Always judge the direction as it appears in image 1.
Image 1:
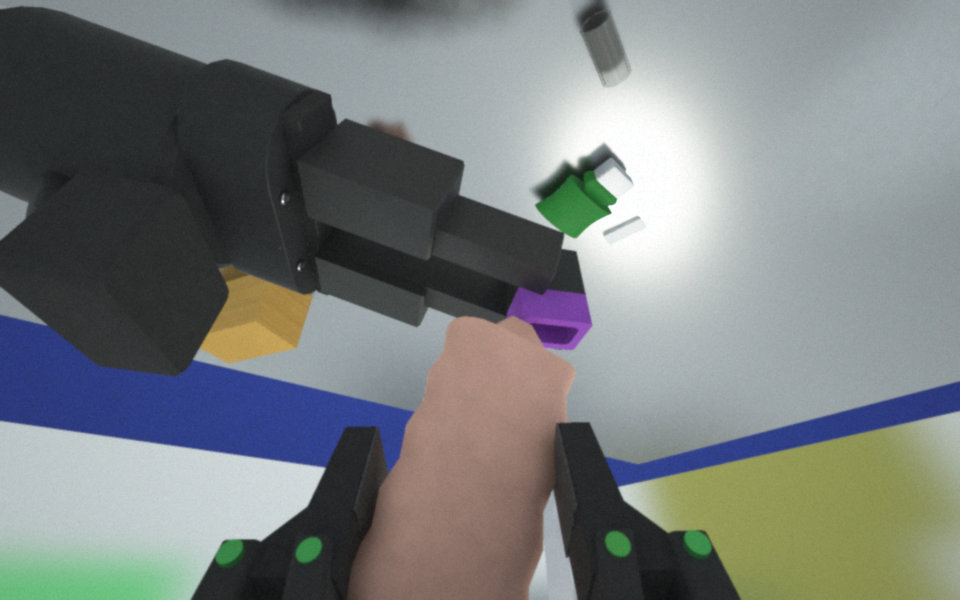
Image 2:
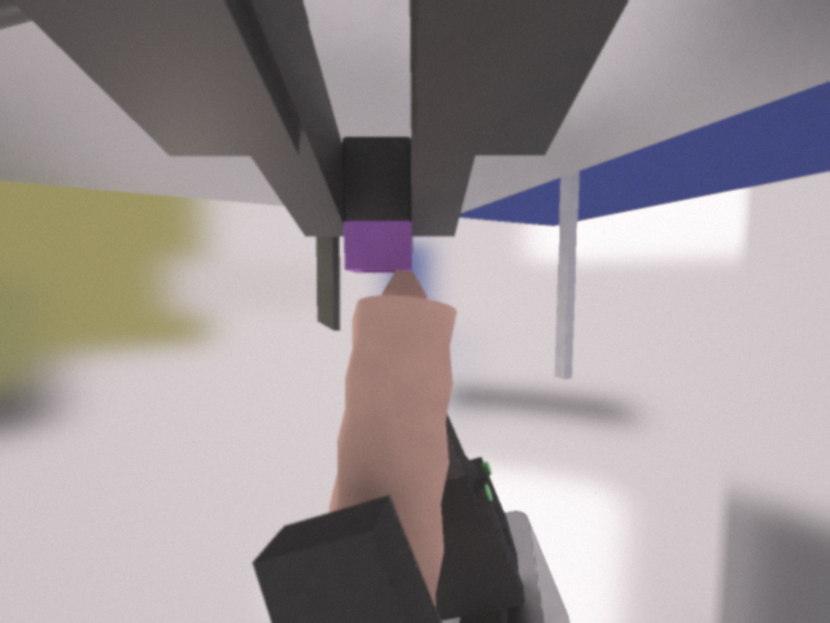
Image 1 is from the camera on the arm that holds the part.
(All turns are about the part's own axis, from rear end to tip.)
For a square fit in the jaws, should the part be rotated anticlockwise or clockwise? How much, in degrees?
Anticlockwise, 24°
